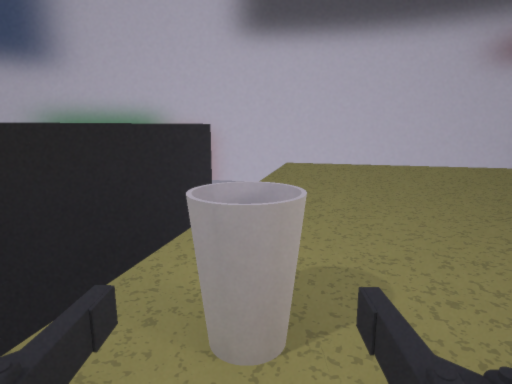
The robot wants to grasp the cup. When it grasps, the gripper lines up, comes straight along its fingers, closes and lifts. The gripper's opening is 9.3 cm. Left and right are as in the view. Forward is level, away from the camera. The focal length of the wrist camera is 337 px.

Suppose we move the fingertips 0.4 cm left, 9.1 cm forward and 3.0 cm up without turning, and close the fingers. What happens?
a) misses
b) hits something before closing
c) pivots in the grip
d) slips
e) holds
e

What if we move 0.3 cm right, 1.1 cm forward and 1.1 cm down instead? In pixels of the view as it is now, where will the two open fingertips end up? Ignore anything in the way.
(136, 314) and (355, 316)
